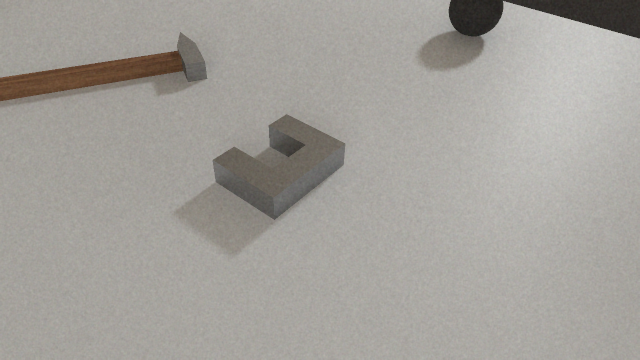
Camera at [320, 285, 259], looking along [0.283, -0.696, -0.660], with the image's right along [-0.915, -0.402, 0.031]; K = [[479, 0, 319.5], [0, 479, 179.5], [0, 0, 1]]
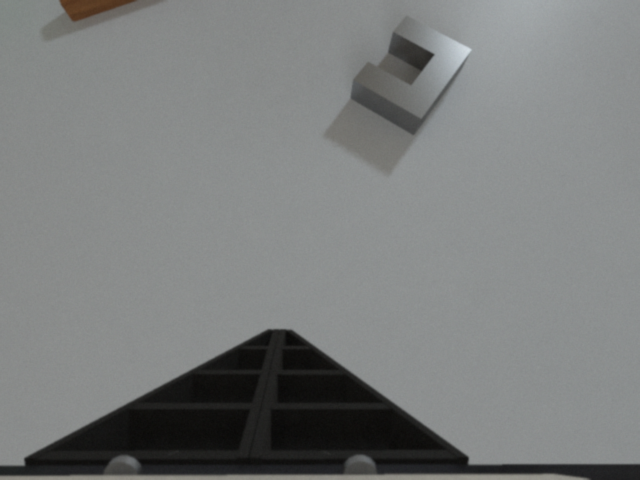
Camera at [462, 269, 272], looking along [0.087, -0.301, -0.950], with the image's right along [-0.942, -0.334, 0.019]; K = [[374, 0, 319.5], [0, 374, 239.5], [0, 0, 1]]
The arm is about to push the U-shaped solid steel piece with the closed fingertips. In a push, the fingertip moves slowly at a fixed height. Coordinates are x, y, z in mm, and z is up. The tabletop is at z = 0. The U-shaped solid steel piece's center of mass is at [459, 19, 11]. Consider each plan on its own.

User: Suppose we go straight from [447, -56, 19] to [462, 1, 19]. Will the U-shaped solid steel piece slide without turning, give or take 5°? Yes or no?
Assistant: No

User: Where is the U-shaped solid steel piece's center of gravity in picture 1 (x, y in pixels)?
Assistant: [285, 165]

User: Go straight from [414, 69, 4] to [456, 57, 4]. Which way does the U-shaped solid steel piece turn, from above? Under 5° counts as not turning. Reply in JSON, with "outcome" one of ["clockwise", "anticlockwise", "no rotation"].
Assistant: {"outcome": "clockwise"}

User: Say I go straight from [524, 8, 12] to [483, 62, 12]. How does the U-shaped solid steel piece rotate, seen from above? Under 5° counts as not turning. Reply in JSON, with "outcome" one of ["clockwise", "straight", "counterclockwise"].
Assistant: {"outcome": "counterclockwise"}

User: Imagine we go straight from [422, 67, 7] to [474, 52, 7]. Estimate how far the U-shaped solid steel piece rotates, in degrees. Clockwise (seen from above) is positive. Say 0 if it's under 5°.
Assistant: 35

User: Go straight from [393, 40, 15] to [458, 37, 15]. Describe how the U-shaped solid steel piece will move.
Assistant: It slides, and turns clockwise by about 25° (seen from above).

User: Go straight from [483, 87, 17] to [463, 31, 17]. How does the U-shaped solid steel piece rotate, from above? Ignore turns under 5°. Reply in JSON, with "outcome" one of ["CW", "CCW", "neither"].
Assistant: {"outcome": "neither"}

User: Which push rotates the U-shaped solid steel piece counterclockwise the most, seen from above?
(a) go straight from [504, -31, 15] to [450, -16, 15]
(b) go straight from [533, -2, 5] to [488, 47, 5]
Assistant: (b)
